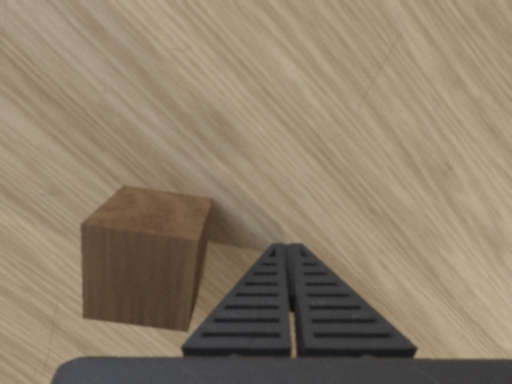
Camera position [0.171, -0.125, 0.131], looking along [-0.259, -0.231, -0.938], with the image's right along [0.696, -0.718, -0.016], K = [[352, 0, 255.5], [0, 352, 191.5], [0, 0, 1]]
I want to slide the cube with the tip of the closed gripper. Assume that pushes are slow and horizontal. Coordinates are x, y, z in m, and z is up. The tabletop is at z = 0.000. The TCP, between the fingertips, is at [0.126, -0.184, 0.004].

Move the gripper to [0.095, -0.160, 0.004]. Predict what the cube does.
It slides, and turns clockwise by about 45° (seen from above).
